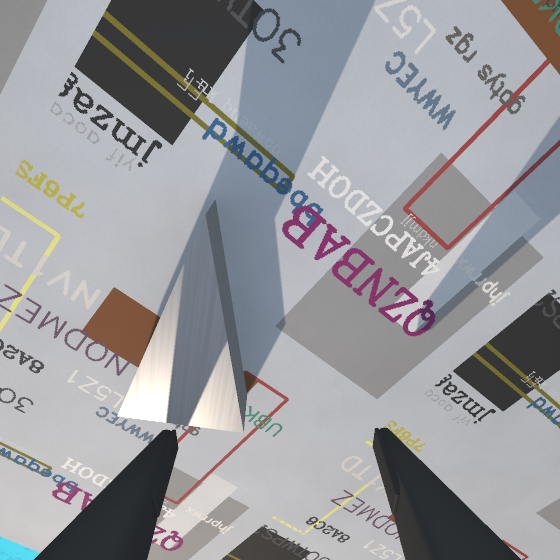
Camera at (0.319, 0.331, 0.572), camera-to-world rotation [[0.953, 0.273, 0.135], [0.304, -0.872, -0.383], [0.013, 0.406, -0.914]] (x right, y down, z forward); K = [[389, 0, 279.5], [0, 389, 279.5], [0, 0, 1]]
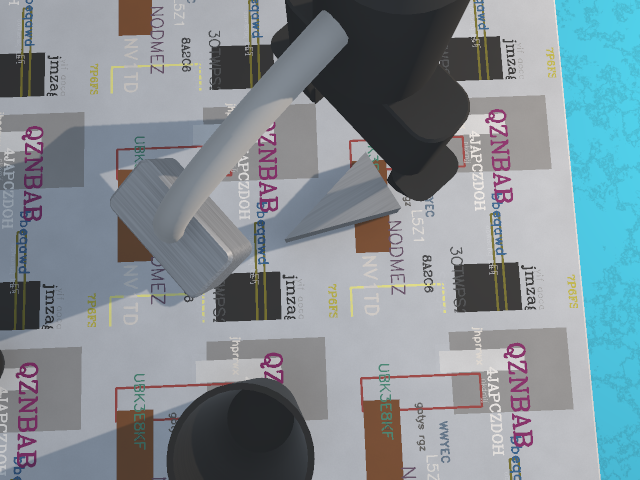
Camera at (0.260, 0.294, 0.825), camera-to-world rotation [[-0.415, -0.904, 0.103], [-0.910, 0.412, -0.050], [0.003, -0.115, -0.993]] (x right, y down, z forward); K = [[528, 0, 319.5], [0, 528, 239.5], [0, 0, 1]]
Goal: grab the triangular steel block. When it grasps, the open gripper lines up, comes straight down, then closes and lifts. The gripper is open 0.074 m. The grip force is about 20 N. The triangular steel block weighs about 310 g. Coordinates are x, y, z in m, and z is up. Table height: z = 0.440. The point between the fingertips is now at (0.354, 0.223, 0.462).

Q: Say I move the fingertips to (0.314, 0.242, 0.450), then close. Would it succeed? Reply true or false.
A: true
